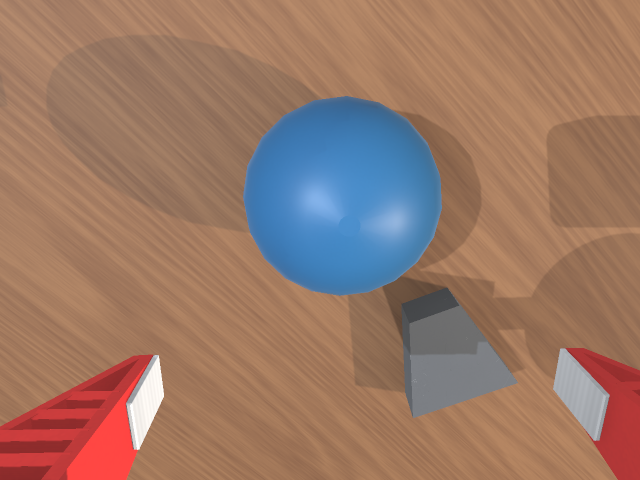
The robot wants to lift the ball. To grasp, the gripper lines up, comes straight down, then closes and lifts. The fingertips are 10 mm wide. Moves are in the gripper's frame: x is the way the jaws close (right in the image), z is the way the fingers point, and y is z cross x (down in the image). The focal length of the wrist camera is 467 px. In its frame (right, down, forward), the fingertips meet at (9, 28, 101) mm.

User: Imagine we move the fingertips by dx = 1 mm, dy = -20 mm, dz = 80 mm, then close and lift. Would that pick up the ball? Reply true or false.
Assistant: true

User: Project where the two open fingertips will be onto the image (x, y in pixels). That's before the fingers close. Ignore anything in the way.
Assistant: (223, 197) and (456, 194)

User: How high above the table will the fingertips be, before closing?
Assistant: 36 mm
